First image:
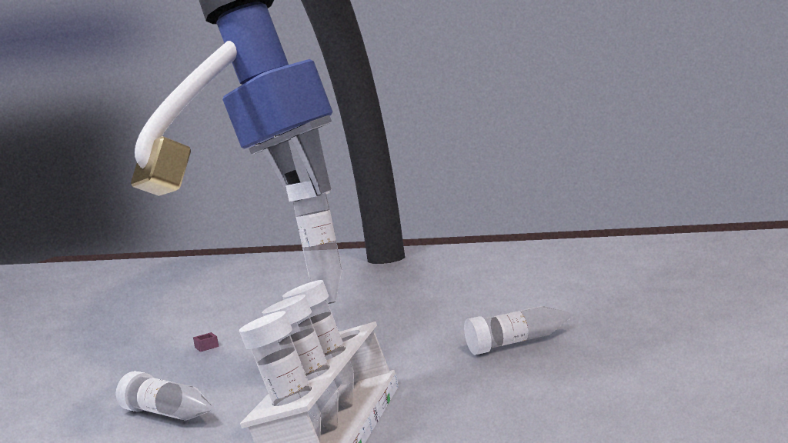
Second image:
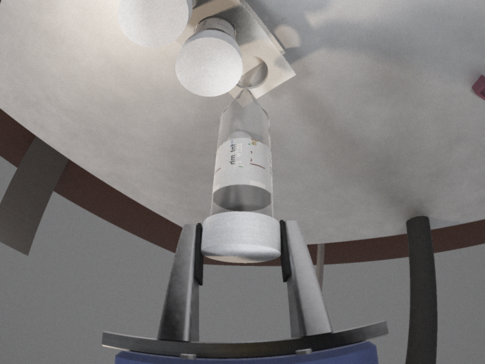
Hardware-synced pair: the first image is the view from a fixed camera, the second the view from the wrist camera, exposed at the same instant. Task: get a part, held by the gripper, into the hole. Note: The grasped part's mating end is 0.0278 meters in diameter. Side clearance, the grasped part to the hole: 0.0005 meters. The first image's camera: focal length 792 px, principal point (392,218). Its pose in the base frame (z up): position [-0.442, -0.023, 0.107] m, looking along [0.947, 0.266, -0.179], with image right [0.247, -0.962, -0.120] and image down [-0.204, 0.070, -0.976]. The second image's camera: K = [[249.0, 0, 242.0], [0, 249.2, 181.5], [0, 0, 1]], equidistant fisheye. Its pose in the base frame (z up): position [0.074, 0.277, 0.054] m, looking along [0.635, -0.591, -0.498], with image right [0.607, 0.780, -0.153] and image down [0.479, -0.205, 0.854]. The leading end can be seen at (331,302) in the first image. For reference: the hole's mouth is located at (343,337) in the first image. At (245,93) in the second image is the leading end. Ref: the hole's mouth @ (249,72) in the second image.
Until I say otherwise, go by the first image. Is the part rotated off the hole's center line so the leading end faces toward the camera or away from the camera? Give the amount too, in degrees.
Toward, 0.8°

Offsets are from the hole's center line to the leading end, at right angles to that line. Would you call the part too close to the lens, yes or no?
Yes

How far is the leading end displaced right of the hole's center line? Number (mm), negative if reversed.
+1.2

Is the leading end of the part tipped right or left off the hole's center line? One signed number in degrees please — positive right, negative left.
-9.0

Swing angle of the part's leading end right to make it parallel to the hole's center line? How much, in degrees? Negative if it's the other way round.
+9.0
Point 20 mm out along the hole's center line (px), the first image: (335,315)
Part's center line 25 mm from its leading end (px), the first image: (325,272)
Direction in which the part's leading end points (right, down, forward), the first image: [0.20, 0.98, 0.08]
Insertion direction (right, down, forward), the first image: [0.35, 0.93, 0.11]
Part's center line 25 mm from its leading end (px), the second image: (244,120)
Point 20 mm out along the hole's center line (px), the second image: (250,85)
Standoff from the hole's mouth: 31.4 mm
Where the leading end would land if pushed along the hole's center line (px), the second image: (243,71)
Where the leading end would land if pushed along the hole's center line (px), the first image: (345,337)
